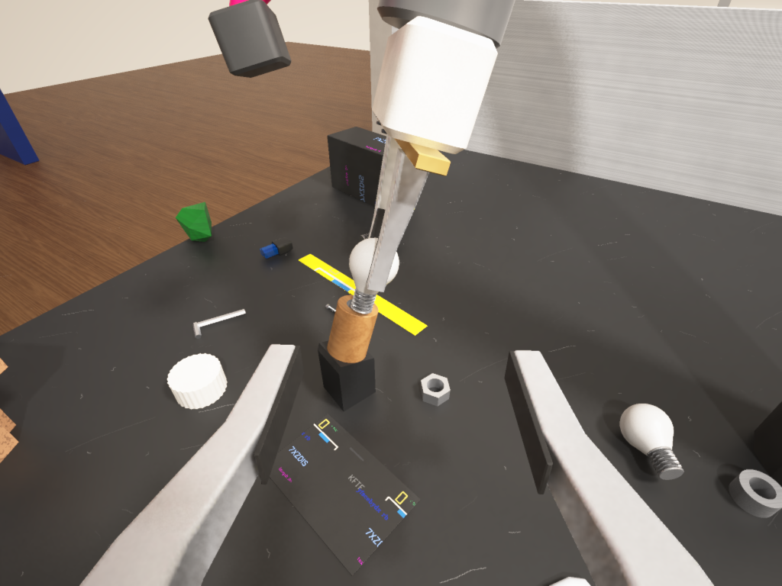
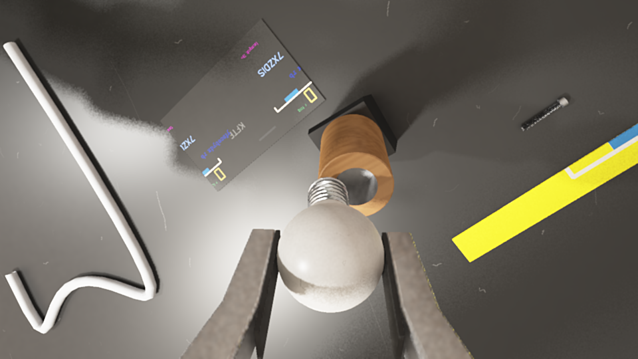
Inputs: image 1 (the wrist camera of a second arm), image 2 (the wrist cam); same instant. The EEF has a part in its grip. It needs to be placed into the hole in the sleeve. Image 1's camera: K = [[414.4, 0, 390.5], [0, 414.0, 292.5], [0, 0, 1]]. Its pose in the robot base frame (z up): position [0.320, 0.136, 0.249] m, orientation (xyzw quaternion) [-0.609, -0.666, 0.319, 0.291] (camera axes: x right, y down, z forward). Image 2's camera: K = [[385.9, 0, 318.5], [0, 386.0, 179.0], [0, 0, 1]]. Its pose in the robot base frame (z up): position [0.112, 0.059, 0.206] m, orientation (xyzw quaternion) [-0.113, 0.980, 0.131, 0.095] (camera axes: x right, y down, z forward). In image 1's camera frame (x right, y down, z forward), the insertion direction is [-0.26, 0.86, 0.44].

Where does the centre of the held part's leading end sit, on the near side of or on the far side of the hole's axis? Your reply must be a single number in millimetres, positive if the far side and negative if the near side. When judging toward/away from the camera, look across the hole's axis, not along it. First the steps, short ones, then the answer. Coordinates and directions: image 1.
Image 1: leading end at [361, 308], hole at [358, 305]
Image 2: leading end at [327, 193], hole at [355, 187]
Let g be the gap along the axis, d the offset away from image 1's camera, and s the offset to the right in image 1
s ≈ 2.1 mm
In image 1 it looks -1.7 mm out along the axis: 0.88 g + 0.48 d = -1.7
In image 2 it looks -9.7 mm across the axis (right is positive): 0.96 d - 0.28 s = -9.7
Solving: g = 3.2 mm, d = -9.5 mm
Answer: -9.5
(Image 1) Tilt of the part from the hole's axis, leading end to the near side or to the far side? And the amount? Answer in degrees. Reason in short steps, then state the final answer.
If it were straight, the part would be seen about 61° from end-on
It's seen about 63° from end-on
Its tail end leans 63 - 61 = 2° to the far side, so its leading end points to the near side
Answer: Near side, 2 degrees
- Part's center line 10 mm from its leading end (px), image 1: [365, 294]
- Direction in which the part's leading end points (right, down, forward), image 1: [-0.27, 0.88, 0.39]
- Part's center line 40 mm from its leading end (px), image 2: [331, 278]
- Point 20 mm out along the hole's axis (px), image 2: [358, 221]
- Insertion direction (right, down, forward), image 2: [0.04, -0.50, 0.86]
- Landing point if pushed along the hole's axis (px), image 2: [327, 188]
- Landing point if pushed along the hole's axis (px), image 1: [359, 313]
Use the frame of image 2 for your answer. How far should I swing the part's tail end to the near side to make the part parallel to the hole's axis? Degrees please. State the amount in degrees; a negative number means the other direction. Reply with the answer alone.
+1
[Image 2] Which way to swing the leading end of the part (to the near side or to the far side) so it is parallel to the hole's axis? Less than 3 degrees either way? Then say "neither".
neither
